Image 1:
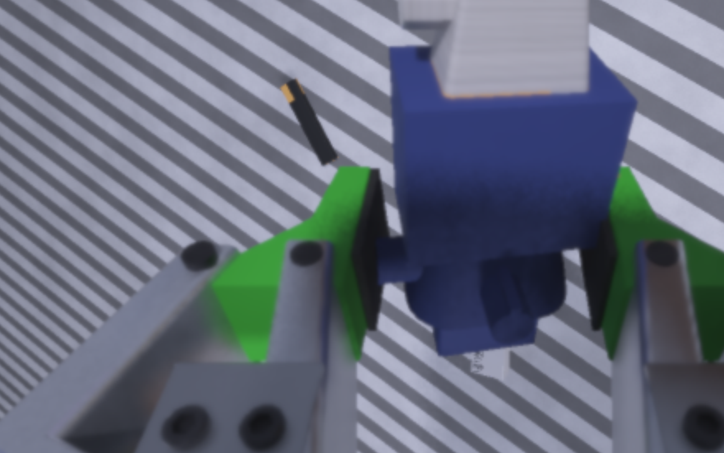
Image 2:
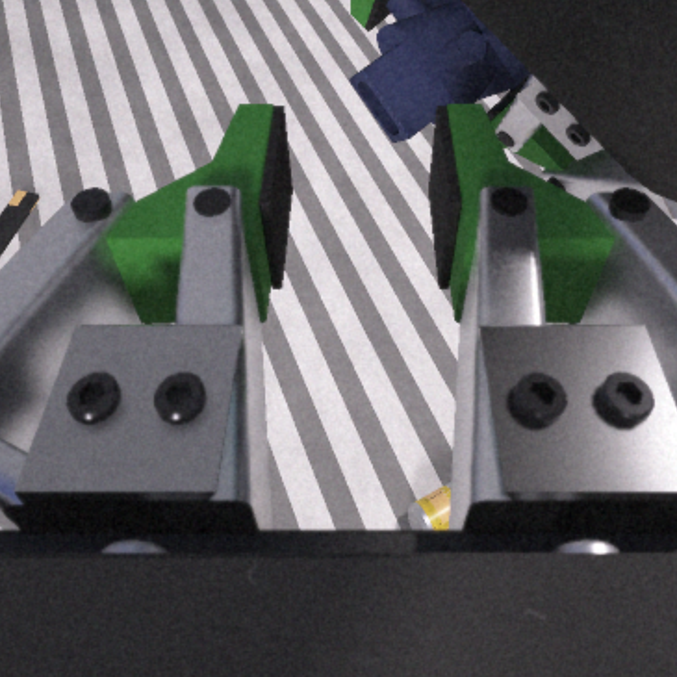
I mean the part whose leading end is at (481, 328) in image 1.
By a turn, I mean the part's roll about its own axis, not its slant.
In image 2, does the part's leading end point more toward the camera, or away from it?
Toward

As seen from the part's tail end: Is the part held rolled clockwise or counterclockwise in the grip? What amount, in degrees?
Counterclockwise, 13 deg

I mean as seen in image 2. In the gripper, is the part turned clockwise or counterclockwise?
Clockwise

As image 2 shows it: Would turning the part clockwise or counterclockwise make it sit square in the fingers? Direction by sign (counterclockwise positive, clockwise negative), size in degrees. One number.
13
